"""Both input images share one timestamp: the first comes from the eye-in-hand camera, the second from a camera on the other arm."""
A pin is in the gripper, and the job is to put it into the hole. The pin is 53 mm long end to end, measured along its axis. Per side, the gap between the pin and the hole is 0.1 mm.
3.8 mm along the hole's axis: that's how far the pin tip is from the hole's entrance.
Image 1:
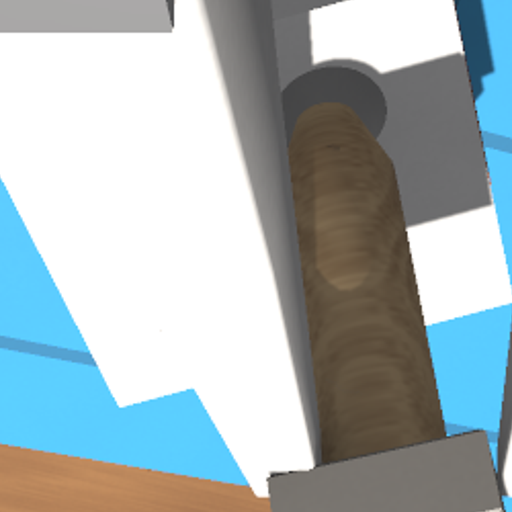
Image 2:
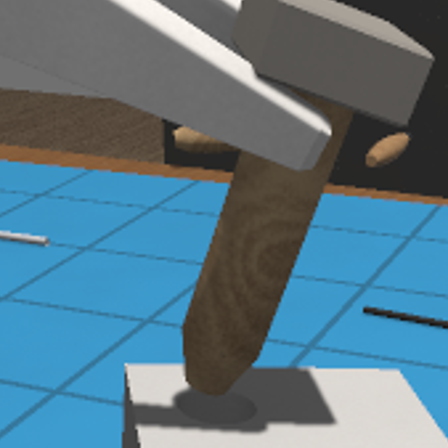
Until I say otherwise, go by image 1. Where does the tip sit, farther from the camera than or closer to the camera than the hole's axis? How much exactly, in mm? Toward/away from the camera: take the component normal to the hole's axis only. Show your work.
Image 1: tip at (326, 122), hole at (329, 116)
Image 2: tip at (205, 384), hole at (217, 406)
Let g be the gap along the axis, d the offset away from image 1's camera, and s the offset to the right in image 1
s ≈ -0.5 mm
In image 1 it looks 0.6 mm out along the axis: 0.61 g + 0.79 d = 0.6
In image 2 it looks 3.1 mm out along the axis: 0.9 g + 0.06 d + 0.42 s = 3.1
Solving: g = 3.8 mm, d = -2.2 mm
Answer: 2.2 mm closer
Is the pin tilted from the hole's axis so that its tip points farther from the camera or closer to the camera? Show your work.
If it were straight, the pin would be seen about 38° from end-on
It's seen about 52° from end-on
Its rear end leans 52 - 38 = 14° farther from the camera, so its tip points closer to the camera
Answer: Closer
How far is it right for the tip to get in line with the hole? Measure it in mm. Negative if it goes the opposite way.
+0.5
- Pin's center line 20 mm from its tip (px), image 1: (354, 281)
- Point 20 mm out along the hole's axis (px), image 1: (357, 238)
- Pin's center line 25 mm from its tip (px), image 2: (261, 228)
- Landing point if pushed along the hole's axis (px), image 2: (203, 407)
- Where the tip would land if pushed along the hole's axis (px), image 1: (321, 100)
